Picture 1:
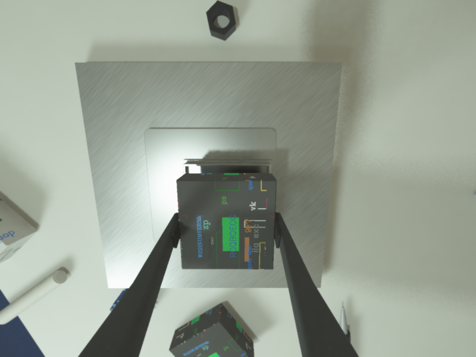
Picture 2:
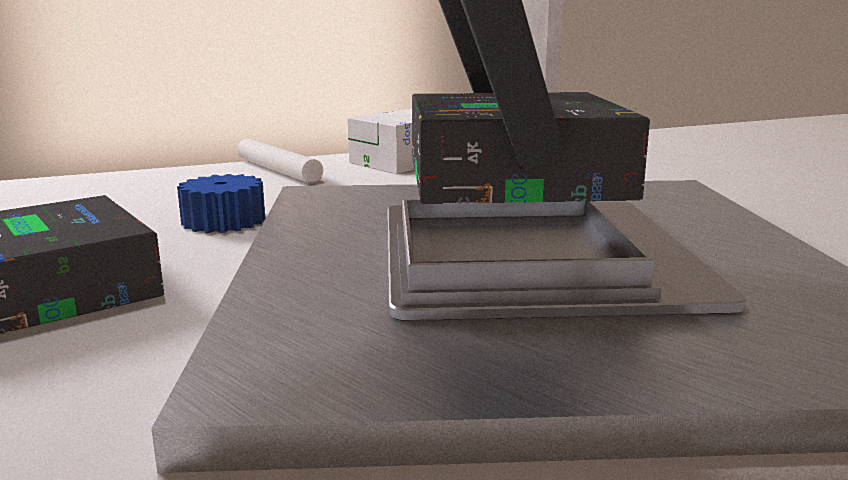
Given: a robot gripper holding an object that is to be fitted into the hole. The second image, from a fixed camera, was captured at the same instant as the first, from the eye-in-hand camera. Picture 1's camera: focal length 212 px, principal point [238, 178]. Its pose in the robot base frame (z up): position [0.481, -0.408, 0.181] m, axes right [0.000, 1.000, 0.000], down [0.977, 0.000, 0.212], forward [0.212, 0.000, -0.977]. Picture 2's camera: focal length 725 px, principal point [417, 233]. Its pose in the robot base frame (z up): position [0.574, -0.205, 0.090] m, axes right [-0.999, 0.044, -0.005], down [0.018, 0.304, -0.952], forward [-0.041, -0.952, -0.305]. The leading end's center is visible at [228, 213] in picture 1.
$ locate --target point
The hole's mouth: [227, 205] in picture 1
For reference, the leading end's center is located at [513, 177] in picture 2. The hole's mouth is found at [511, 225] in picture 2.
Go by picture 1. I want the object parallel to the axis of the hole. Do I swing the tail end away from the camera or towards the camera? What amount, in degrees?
0.1° towards
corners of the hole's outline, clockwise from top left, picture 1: [184, 166], [268, 166], [266, 242], [188, 242]
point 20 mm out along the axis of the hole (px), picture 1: [225, 215]
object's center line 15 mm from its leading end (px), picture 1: [227, 222]
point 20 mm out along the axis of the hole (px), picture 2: [513, 161]
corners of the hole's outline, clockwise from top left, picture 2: [406, 200], [585, 197], [646, 257], [413, 261]
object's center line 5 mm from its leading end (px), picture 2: [513, 161]
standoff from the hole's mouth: 15.4 mm
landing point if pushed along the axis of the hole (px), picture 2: [511, 226]
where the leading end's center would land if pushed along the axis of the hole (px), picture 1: [229, 206]
